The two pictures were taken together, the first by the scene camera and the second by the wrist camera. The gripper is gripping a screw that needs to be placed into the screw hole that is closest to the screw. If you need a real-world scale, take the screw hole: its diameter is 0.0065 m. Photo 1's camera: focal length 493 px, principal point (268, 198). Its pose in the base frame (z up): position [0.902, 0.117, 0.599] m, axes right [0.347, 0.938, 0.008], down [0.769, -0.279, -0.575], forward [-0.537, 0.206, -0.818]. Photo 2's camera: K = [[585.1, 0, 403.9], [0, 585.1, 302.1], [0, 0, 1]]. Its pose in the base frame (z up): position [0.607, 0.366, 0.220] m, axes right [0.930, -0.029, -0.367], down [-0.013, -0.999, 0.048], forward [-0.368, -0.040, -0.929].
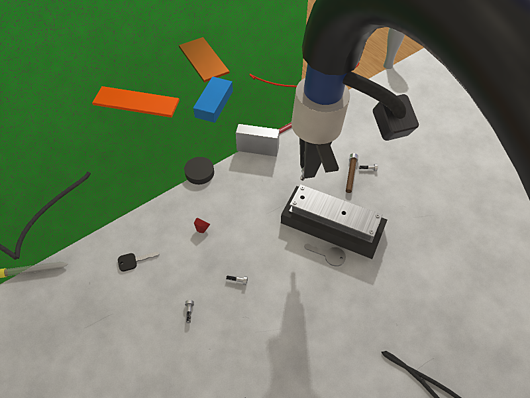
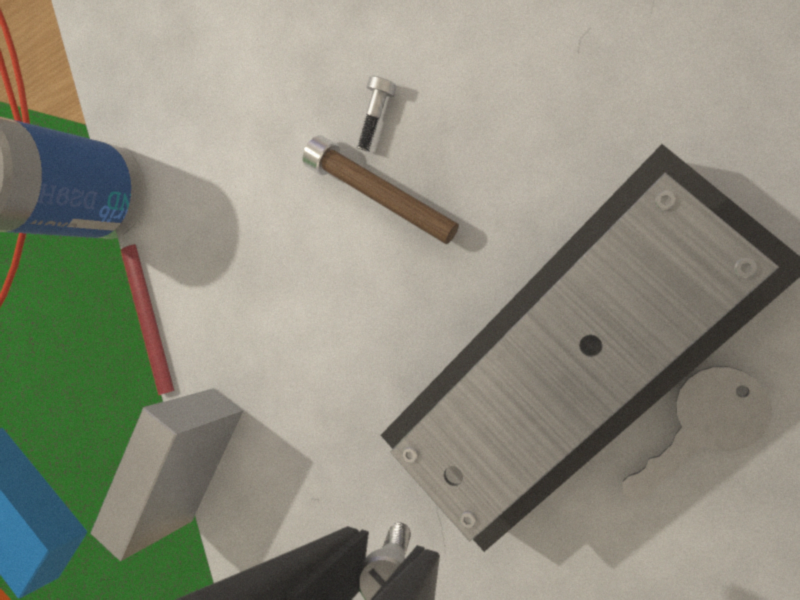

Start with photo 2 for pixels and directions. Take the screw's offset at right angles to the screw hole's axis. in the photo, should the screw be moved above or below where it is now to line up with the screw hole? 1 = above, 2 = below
1
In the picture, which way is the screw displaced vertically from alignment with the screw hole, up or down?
Down
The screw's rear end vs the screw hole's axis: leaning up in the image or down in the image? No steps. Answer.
up
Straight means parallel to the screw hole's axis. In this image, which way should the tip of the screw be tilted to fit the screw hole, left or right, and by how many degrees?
Right, 15 degrees
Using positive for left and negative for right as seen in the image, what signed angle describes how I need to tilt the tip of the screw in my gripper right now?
-15°
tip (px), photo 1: (302, 178)
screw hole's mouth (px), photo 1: (302, 197)
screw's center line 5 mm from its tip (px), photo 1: (303, 177)
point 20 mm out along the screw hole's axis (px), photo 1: (303, 188)
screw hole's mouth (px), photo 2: (453, 476)
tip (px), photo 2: (399, 532)
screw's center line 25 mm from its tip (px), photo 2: (385, 577)
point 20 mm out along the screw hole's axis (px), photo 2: (433, 498)
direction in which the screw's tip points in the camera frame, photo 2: [0.12, 0.00, 0.99]
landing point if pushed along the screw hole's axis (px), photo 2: (446, 481)
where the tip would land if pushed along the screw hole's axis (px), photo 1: (300, 196)
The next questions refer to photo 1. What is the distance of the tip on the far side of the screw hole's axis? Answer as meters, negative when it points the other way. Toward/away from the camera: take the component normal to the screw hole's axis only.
0.001
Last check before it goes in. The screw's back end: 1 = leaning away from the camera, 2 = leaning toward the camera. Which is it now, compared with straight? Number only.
2
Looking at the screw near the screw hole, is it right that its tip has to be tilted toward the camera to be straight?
Yes
